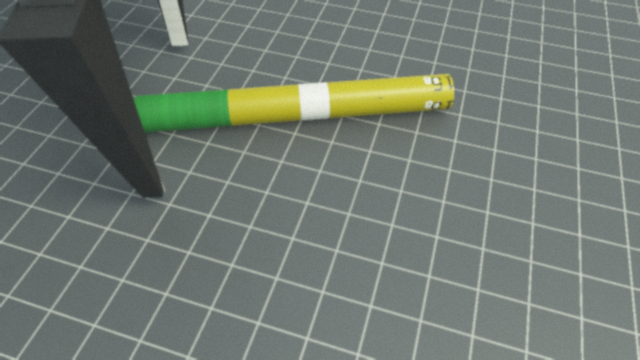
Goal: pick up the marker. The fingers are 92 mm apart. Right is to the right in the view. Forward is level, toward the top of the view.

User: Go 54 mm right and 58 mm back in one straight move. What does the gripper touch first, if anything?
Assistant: The marker
